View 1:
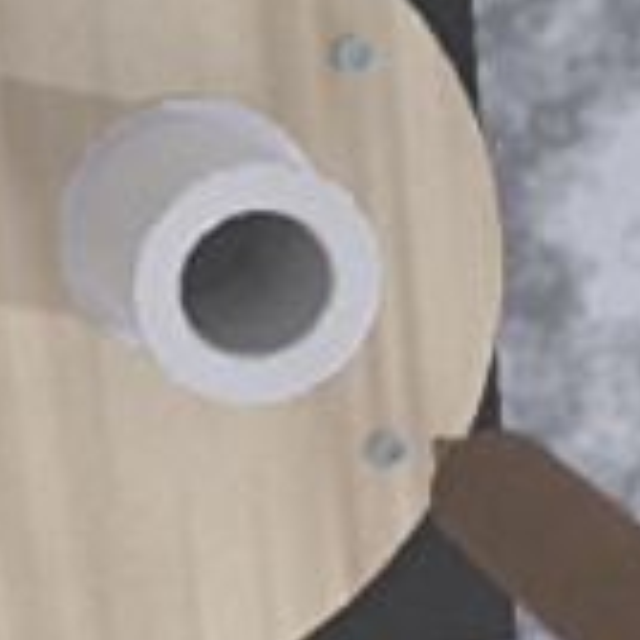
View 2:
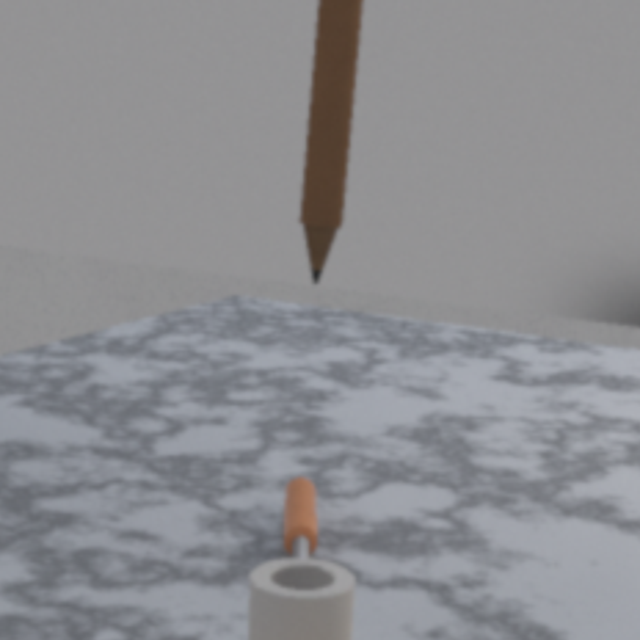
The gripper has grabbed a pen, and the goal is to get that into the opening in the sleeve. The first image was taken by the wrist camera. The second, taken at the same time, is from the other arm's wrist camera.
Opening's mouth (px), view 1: (255, 284)
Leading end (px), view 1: (438, 441)
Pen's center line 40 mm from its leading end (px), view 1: (637, 614)
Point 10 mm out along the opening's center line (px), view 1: (277, 303)
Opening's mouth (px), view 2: (302, 576)
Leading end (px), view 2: (315, 284)
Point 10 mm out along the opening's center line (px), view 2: (304, 535)
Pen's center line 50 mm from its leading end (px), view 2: (337, 37)
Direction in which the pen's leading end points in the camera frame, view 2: [-0.10, 0.97, 0.23]
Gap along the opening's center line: 66.4 mm
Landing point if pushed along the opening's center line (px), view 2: (302, 576)
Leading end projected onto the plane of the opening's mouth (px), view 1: (255, 285)

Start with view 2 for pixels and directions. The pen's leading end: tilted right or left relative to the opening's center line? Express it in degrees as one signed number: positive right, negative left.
-2.6

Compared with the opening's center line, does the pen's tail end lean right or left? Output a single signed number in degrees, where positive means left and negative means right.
-2.6

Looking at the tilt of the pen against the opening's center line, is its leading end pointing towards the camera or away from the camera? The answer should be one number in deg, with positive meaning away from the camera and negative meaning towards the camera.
-2.5

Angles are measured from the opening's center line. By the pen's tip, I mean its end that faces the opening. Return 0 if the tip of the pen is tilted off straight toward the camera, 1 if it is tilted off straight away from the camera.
0
